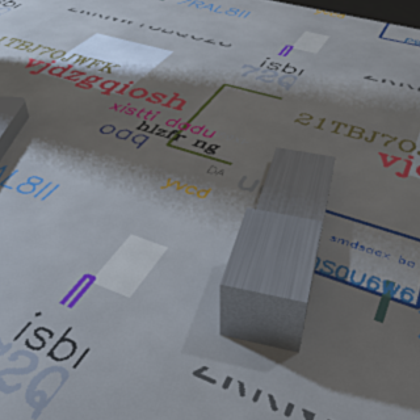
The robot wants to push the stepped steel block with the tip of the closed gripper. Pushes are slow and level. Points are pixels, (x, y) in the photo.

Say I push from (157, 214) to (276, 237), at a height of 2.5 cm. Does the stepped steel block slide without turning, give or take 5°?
No
